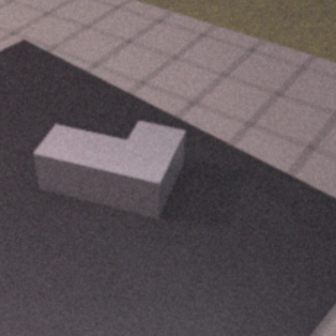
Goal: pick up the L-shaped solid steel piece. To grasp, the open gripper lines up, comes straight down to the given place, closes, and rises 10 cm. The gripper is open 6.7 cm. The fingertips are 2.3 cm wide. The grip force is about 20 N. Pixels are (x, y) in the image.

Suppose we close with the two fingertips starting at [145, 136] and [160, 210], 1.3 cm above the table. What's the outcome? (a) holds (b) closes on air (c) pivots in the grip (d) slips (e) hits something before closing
a
